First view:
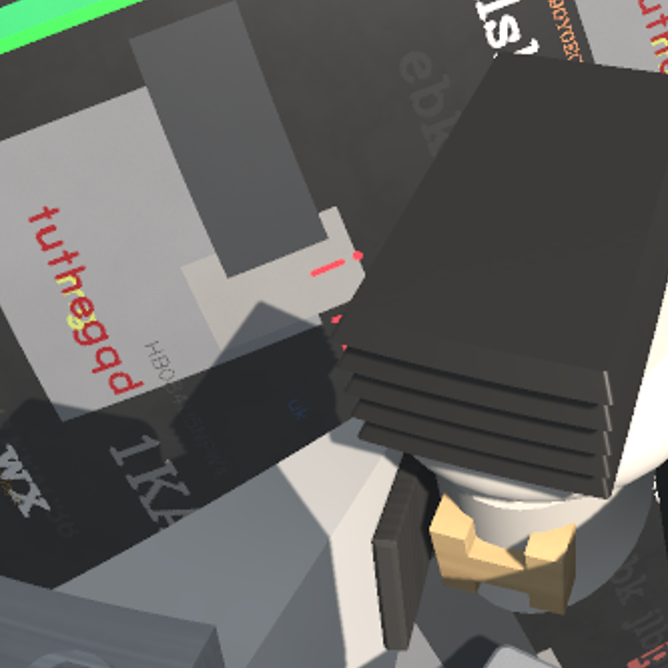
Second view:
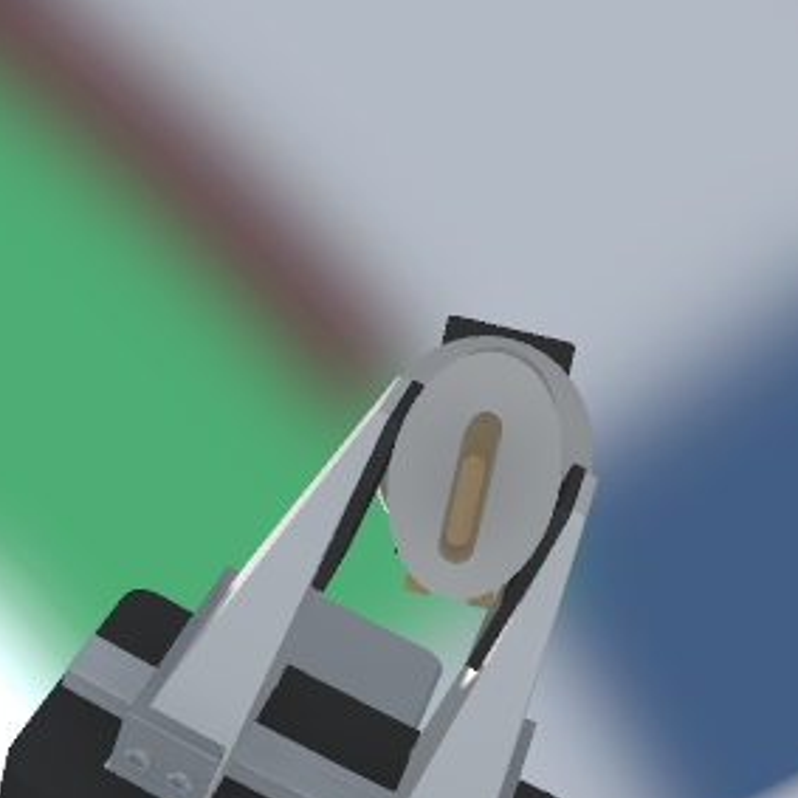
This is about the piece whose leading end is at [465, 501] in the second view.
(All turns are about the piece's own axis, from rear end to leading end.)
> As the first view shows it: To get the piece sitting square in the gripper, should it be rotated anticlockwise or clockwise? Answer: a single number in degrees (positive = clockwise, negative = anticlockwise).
-14
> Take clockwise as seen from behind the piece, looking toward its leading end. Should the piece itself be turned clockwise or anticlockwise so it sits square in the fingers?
Anticlockwise
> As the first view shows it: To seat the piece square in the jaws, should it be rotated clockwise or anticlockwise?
Anticlockwise
